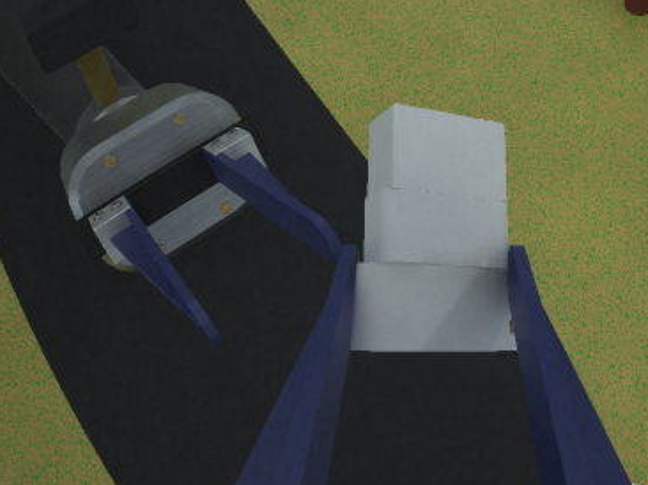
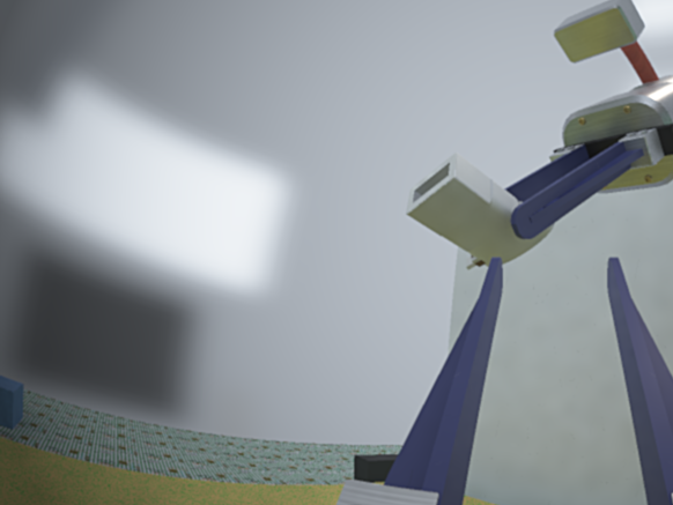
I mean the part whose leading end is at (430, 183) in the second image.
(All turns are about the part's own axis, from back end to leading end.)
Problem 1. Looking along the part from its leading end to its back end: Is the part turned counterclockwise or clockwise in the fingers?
counterclockwise
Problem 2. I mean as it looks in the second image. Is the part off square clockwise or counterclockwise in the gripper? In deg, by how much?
counterclockwise, 28 degrees
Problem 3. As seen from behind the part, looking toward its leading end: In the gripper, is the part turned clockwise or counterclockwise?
clockwise
